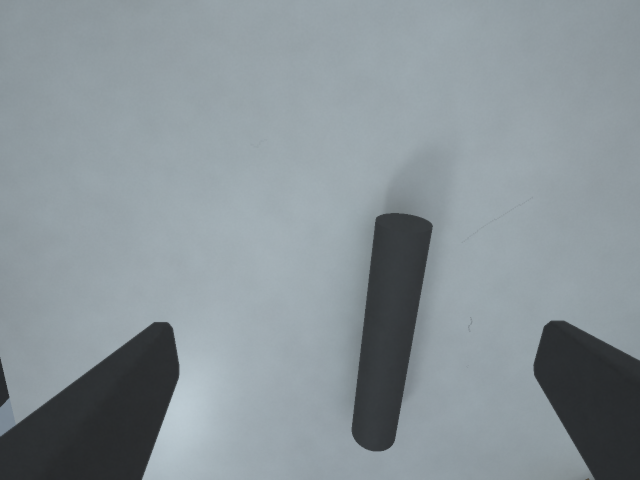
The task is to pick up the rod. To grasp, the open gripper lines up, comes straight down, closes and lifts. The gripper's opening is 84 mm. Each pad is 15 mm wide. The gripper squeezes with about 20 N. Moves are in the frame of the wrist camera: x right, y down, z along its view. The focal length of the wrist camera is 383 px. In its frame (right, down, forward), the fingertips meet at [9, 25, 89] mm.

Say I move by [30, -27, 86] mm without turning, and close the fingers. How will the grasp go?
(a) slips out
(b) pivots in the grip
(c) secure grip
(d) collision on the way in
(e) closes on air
c
